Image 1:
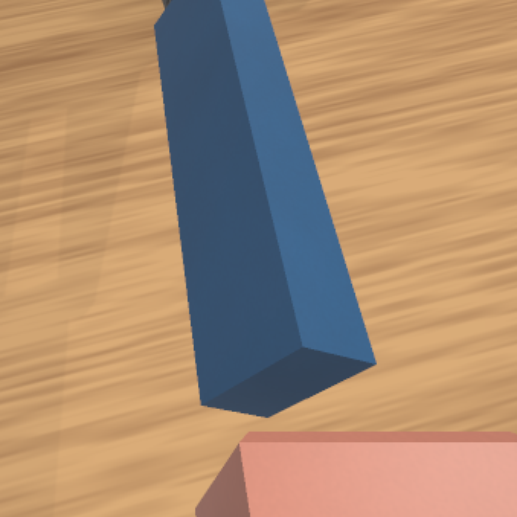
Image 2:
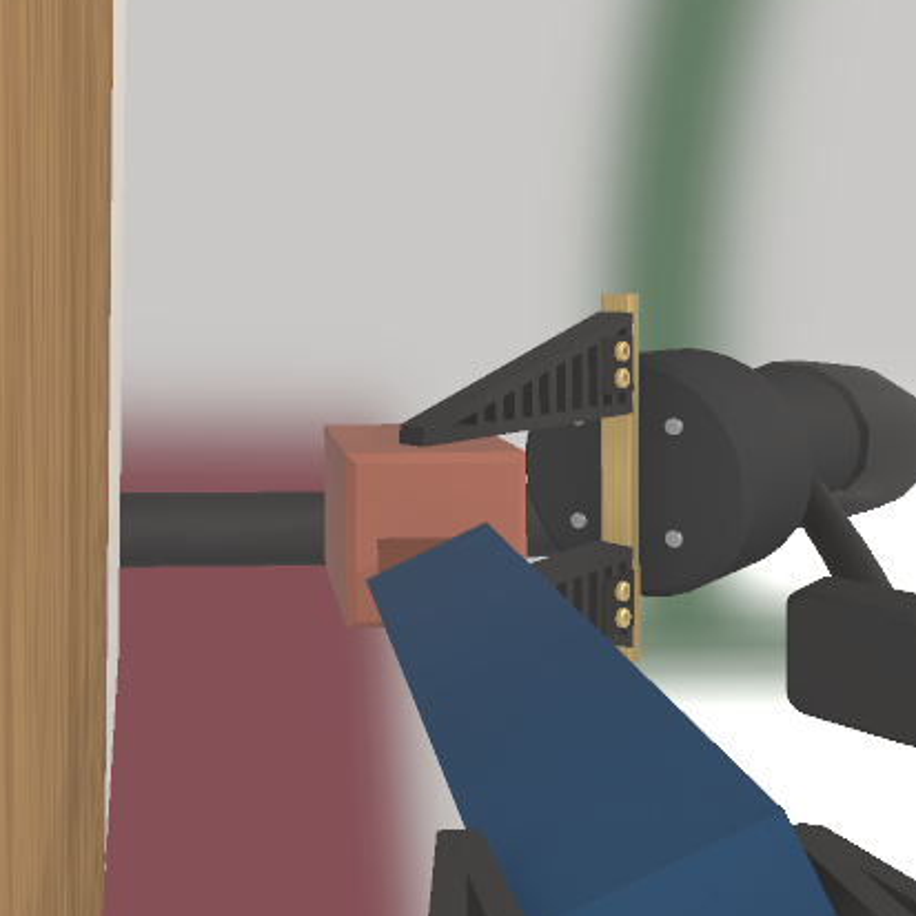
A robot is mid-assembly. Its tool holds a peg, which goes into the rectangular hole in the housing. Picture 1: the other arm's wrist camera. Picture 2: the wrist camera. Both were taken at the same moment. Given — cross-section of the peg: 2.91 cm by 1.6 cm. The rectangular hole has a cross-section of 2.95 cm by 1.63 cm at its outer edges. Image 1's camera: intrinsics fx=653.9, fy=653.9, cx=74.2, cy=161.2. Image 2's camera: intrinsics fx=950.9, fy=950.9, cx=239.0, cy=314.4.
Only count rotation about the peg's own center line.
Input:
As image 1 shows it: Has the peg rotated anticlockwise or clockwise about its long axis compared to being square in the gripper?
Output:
clockwise
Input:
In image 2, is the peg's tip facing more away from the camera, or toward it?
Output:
away
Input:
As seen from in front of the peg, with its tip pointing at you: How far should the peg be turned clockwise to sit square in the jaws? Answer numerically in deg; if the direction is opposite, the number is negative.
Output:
-26
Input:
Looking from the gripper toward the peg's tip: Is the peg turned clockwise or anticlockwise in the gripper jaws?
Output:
anticlockwise
